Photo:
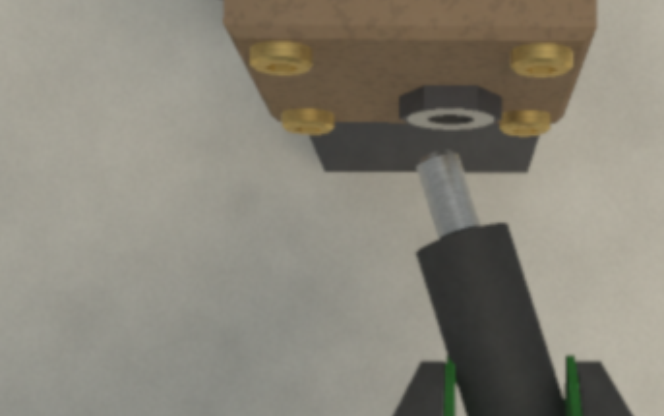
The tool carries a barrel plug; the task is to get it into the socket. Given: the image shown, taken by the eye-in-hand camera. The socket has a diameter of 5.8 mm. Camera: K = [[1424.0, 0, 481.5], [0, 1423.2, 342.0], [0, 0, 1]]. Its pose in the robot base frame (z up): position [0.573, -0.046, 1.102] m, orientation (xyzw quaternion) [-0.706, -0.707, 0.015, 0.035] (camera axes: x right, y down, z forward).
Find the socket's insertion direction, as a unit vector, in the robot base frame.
[-1.00, 0.00, 0.00]
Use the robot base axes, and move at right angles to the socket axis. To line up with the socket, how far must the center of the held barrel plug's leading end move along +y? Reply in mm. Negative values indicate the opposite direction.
1.9
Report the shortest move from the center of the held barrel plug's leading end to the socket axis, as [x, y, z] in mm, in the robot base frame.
[0.0, 1.9, 1.6]
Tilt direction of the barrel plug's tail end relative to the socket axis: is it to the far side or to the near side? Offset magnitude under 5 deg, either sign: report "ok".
ok
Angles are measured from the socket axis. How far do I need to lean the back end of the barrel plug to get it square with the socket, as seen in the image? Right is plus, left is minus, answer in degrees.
-17°
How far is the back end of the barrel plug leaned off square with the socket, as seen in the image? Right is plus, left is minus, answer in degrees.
17°
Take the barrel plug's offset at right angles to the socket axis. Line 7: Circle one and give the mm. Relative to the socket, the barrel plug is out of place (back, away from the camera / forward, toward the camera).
Back, away from the camera, 1.6 mm
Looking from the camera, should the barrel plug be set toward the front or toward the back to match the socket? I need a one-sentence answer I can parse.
It should be set toward the front.
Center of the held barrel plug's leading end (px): (435, 155)
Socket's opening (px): (450, 119)
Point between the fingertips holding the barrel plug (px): (510, 391)
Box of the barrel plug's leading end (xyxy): [420, 149, 450, 161]
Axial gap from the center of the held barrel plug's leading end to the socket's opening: 4.2 mm
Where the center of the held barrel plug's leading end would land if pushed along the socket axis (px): (435, 122)
